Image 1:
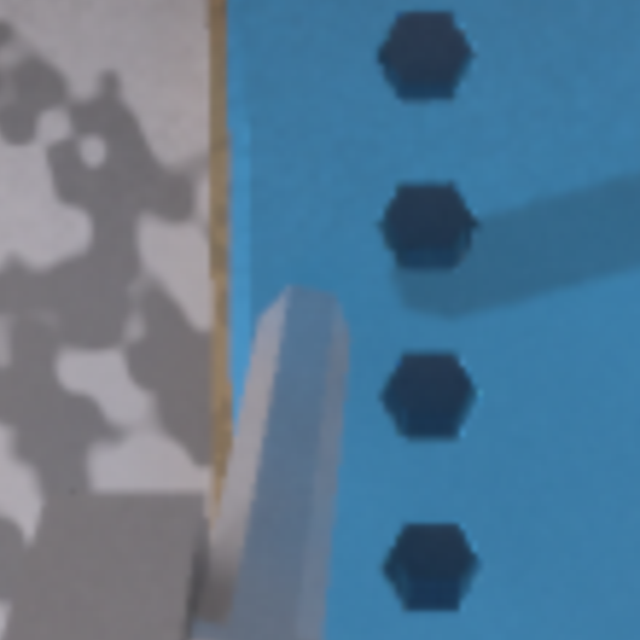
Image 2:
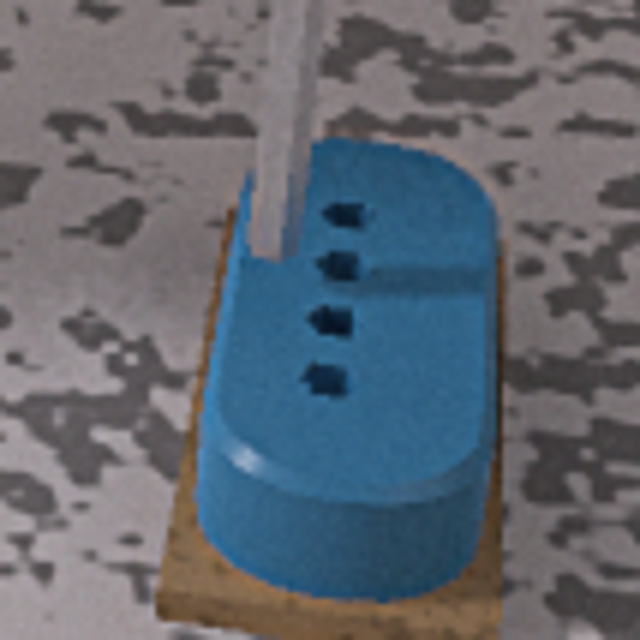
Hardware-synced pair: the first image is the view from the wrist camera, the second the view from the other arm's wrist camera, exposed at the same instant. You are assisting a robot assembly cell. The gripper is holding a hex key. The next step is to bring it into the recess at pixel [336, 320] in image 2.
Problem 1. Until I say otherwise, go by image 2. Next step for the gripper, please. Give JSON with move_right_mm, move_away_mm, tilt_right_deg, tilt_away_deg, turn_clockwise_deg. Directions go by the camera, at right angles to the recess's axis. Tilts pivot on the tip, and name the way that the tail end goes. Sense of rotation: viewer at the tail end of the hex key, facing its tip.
{"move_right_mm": 6.0, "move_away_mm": -4.4, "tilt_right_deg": -1, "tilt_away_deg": 0, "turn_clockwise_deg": -13}
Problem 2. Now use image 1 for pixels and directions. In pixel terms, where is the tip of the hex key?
(305, 327)
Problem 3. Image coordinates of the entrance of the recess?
(430, 396)
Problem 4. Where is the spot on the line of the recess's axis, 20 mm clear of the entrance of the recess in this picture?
(425, 503)
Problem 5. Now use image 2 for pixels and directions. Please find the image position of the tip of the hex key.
(272, 250)
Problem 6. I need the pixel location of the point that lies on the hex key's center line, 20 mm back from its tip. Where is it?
(294, 46)
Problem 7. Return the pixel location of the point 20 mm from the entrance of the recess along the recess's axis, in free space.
(358, 117)
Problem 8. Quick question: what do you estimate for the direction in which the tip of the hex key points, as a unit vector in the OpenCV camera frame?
[-0.03, 0.88, 0.47]
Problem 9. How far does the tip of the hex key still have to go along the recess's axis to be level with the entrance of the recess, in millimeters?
3 mm
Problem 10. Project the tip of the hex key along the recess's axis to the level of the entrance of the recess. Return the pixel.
(269, 283)
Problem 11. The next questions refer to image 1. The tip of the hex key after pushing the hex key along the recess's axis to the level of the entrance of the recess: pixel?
(308, 312)
